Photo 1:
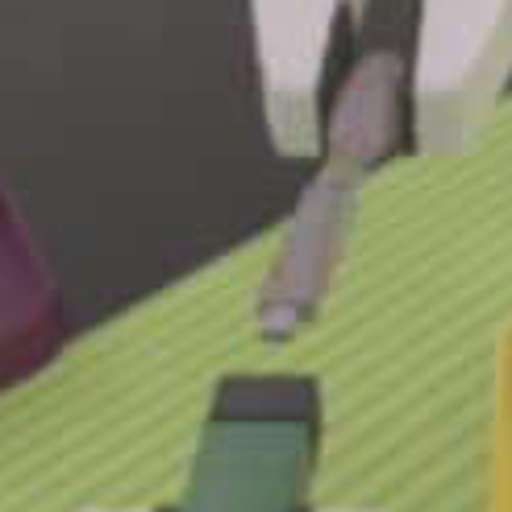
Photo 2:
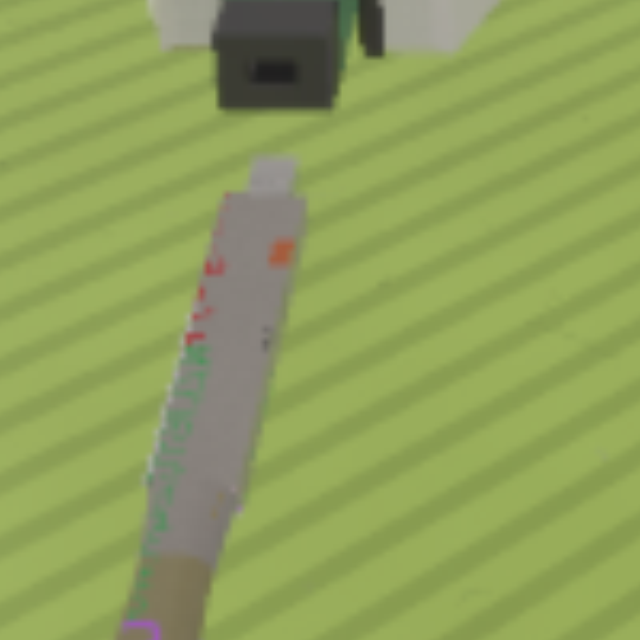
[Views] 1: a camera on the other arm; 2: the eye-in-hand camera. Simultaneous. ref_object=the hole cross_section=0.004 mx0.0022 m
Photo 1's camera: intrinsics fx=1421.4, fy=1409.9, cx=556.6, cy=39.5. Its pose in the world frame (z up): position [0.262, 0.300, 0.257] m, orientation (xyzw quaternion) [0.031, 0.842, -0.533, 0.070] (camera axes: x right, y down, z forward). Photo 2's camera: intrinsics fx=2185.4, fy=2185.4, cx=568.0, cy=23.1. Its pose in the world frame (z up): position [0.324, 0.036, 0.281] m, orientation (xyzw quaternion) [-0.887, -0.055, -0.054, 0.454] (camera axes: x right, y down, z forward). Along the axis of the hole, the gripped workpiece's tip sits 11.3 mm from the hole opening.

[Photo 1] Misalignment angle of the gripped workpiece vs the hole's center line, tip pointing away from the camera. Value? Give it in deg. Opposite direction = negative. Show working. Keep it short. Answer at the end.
Tip at (274, 336)
50 mm back along its center line: (355, 144)
If it were straight, that would be at (337, 89)
The difference has a component of 46.1 px away from the camera
At about 5.71 px/mm, that's 46.1 / 5.71 = 8.1 mm
Its tail end leans asin(8.1 / 50) = 9° that way, so its tip points toward the camera
=> -9

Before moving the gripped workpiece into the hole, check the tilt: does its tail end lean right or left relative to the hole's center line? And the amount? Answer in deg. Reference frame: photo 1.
5° right

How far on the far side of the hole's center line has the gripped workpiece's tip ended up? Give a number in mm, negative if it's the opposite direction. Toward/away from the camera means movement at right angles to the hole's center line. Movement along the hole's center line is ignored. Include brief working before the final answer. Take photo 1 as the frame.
Photo 1: tip at (274, 336), hole at (272, 400)
Photo 2: tip at (277, 164), hole at (272, 73)
Let g be the gap along the axis, d the offset away from photo 1's camera, and s the offset to the right in photo 1
s ≈ -1.4 mm
In photo 1 it looks 6.7 mm out along the axis: 0.73 g - 0.68 d = 6.7
In photo 2 it looks 7.0 mm out along the axis: 0.53 g + 0.7 d + 0.47 s = 7.0
Solving: g = 11.4 mm, d = 2.3 mm
=> 2.3
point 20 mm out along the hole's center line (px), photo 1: (303, 272)
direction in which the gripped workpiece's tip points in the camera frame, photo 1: [-0.05, 0.36, -0.93]
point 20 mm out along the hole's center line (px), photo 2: (234, 205)
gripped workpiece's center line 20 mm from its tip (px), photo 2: (230, 350)
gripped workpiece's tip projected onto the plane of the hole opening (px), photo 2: (296, 91)
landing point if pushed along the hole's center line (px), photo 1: (255, 412)

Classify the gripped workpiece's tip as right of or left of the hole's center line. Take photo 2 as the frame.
right
